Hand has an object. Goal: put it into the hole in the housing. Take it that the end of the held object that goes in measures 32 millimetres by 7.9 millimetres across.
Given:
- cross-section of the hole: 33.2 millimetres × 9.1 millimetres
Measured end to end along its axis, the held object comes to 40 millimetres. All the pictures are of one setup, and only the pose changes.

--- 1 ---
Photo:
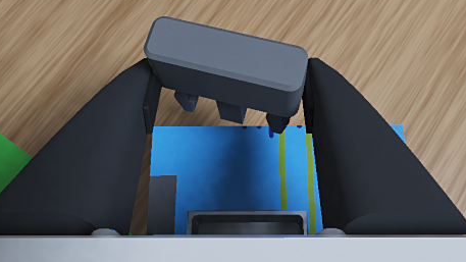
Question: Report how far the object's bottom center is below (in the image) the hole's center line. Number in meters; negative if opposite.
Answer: -0.031

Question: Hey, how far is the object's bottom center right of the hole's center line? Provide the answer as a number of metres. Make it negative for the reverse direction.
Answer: -0.003

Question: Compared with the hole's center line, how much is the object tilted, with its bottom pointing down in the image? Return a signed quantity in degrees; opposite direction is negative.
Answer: 1

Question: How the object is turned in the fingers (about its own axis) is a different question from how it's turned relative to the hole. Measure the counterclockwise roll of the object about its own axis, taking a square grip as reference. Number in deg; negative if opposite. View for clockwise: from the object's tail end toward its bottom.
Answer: -15

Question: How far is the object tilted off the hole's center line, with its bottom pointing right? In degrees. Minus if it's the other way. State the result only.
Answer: 1

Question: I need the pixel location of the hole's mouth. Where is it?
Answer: (247, 230)

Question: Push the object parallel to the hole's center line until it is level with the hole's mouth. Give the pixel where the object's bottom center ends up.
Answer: (238, 128)

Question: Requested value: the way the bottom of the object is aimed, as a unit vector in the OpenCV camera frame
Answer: [0.04, 0.39, 0.92]

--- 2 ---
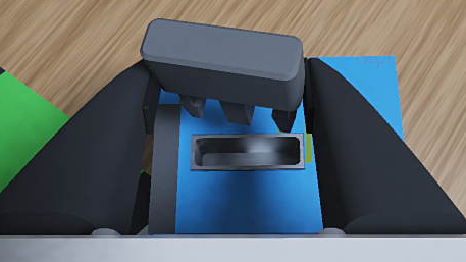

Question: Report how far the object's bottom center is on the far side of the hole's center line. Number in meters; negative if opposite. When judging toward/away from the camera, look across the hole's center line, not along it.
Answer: 0.006

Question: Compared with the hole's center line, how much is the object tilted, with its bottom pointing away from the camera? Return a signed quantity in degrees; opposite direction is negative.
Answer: -4

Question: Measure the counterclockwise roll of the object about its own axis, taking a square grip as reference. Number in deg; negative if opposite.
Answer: -12

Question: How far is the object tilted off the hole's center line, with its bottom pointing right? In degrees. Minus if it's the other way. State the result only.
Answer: 4

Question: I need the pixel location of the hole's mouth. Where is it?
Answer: (247, 151)

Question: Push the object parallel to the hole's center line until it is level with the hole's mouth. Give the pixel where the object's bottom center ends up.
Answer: (246, 133)

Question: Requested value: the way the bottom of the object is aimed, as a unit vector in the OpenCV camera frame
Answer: [0.12, 0.43, 0.89]

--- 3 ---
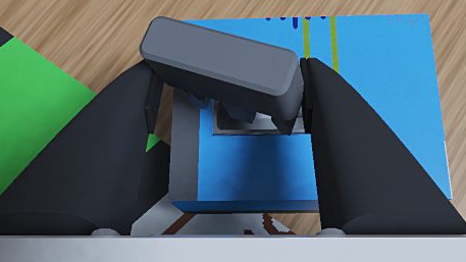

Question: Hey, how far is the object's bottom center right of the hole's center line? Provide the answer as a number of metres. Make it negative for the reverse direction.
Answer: -0.007

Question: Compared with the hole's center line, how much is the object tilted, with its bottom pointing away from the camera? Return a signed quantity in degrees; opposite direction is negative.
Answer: -2

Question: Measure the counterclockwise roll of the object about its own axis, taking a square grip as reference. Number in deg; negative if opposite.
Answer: -20

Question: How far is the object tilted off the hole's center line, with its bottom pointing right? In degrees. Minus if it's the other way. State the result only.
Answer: 7

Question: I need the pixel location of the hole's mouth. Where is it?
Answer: (272, 114)

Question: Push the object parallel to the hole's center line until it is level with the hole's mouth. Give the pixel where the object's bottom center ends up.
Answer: (248, 115)

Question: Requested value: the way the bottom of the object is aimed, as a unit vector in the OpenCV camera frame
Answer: [0.17, 0.37, 0.91]

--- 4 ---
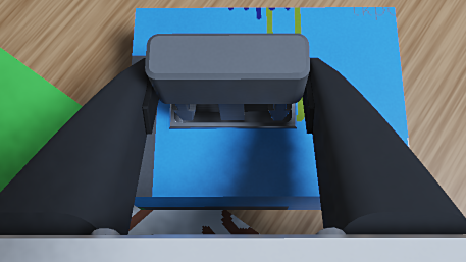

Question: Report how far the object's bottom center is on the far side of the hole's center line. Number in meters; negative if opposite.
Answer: 0.000

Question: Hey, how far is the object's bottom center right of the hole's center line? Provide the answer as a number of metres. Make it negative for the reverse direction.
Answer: 0.000

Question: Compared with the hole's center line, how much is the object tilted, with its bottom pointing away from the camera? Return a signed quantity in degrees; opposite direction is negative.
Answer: 0

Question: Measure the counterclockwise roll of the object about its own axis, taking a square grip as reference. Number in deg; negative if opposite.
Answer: 0

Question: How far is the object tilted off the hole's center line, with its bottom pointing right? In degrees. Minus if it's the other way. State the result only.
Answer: 0

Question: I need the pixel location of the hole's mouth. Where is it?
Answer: (232, 107)

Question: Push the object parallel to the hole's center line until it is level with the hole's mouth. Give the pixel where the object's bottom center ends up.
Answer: (232, 107)

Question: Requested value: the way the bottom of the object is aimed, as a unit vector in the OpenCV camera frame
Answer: [0.01, 0.35, 0.94]

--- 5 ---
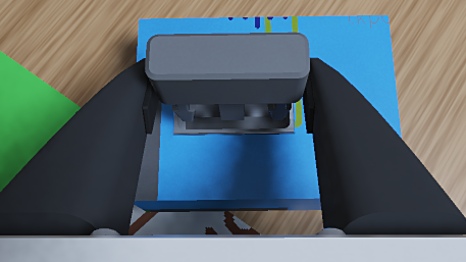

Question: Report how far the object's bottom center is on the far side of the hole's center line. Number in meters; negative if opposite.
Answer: 0.000

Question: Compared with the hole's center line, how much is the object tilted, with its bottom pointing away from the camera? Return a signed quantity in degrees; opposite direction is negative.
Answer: -1

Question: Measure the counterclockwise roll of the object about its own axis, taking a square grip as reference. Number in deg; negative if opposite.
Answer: 1

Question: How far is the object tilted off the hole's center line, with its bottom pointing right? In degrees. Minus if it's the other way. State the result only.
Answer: 0

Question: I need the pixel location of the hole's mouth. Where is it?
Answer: (233, 114)

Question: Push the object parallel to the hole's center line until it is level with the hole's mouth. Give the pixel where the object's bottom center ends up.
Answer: (233, 114)

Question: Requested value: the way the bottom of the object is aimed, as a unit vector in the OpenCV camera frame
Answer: [0.01, 0.35, 0.94]

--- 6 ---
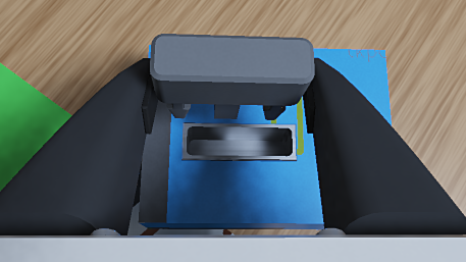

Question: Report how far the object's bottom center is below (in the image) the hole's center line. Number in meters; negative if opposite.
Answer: -0.006

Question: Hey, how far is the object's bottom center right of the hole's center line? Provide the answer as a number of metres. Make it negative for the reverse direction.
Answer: -0.005

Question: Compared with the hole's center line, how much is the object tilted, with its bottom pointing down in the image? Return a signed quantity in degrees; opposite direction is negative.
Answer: 0

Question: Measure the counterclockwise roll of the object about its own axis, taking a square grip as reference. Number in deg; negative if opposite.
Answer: 0

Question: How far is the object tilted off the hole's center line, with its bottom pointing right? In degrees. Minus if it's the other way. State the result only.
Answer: -1

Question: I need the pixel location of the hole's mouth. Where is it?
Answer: (239, 141)

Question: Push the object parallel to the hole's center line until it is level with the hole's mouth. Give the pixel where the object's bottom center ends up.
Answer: (224, 121)

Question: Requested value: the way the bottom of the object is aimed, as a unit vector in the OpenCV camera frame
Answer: [-0.08, 0.33, 0.94]

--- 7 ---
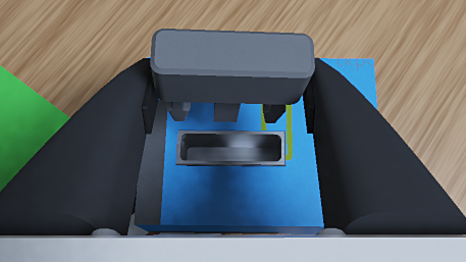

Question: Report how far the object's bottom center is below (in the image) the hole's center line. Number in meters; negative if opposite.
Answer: -0.004

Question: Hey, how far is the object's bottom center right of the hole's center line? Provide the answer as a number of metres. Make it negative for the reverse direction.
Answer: -0.001

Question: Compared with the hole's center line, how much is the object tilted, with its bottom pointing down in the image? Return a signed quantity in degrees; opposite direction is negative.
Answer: 2

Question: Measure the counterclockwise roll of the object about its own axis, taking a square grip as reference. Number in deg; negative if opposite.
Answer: 0

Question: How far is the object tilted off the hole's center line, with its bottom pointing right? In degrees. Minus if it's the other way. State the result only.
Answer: -5

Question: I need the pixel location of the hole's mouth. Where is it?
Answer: (230, 147)

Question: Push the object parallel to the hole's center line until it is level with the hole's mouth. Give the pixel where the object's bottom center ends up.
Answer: (228, 134)

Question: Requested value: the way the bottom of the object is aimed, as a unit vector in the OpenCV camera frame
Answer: [-0.08, 0.38, 0.92]

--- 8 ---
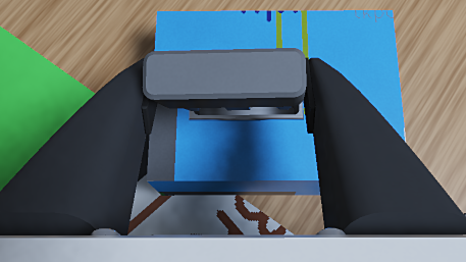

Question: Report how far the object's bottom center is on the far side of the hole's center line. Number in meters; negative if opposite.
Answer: -0.004

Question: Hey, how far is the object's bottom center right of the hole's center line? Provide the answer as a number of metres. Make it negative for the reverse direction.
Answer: -0.002

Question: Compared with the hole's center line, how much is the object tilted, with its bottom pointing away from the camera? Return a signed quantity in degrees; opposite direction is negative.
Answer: 10

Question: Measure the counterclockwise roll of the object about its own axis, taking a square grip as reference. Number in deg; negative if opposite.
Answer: 0

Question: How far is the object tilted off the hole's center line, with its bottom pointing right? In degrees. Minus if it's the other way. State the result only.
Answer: 4

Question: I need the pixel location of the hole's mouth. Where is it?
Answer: (246, 101)

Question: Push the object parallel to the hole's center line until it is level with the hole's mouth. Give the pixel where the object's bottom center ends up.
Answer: (239, 112)

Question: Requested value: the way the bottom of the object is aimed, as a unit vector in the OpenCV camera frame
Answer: [0.07, 0.18, 0.98]
